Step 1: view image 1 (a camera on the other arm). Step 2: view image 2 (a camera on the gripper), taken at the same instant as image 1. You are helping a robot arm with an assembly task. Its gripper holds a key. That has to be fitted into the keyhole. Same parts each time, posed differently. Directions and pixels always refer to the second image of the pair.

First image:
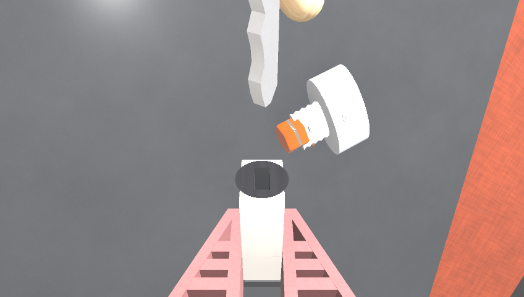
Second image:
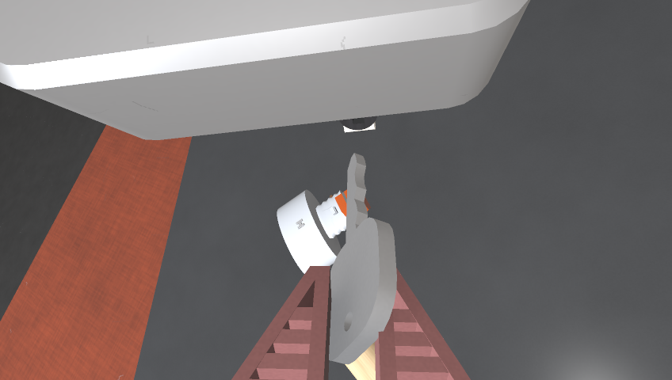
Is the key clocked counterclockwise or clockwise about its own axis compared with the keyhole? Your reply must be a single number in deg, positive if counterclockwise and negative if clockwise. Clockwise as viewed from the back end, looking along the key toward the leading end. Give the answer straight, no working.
-33
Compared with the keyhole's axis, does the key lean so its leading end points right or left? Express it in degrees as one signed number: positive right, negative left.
0
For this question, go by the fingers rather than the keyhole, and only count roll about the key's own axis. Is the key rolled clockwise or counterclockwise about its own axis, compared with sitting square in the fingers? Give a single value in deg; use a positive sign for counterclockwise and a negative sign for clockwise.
-25
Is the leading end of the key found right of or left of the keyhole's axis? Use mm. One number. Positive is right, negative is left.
0

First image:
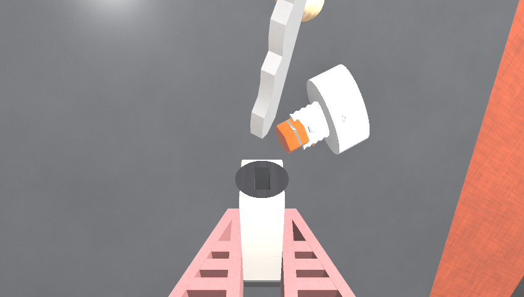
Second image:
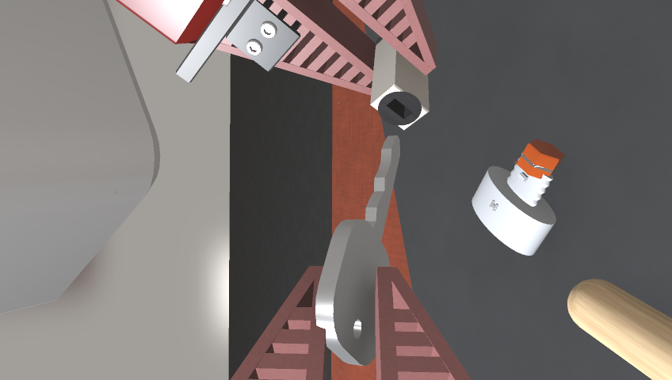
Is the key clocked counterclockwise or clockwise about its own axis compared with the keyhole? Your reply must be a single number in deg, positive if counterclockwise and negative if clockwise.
-29
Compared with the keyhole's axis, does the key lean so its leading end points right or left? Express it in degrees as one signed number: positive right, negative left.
8
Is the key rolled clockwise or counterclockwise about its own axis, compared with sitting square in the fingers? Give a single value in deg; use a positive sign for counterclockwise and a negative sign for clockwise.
21
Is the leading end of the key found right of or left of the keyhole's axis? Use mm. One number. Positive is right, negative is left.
-1

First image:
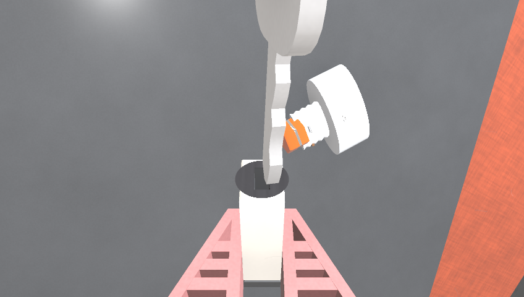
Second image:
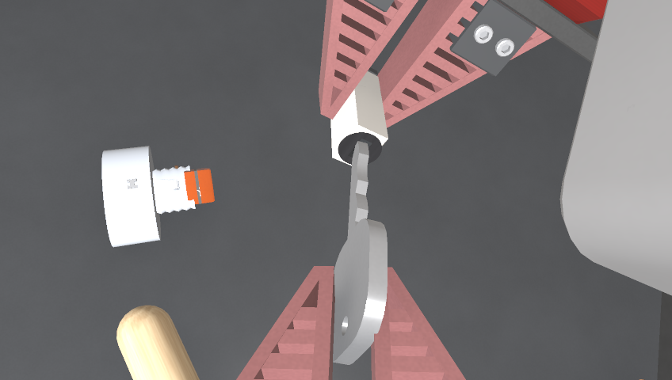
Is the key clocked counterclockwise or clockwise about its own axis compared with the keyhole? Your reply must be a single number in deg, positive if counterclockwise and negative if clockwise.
13
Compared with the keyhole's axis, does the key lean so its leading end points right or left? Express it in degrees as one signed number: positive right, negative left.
6
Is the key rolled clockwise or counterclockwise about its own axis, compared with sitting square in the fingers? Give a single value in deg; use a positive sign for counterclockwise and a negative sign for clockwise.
-19
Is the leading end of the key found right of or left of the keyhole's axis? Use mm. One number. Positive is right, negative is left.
1

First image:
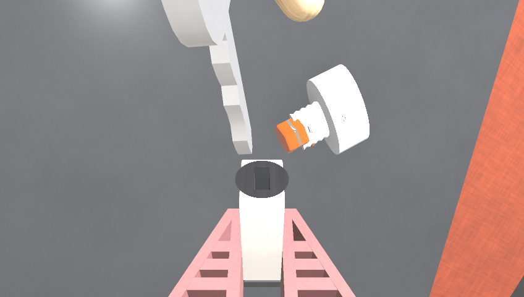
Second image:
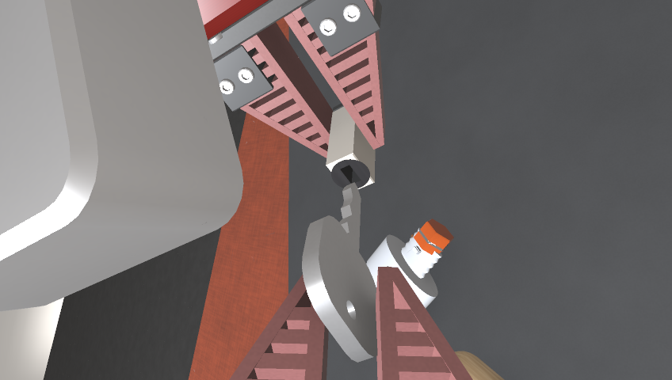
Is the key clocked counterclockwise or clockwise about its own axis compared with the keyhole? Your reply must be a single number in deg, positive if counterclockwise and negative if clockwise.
-3
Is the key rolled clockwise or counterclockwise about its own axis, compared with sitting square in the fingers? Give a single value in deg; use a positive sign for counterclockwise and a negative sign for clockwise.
28
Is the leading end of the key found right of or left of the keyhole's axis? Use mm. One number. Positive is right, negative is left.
1
